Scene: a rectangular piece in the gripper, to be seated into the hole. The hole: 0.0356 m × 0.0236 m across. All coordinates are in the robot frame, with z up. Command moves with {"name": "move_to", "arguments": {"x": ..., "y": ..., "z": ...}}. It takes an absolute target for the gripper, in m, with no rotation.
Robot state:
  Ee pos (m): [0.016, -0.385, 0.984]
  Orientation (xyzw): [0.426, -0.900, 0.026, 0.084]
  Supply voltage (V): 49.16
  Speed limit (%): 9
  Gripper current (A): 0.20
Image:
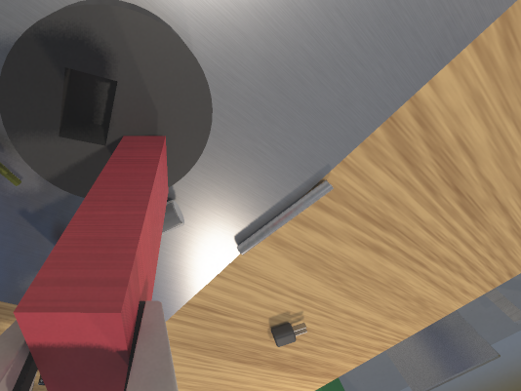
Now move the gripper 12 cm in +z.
{"name": "move_to", "arguments": {"x": 0.016, "y": -0.385, "z": 1.104}}

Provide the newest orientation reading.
[0.426, -0.900, 0.026, 0.084]
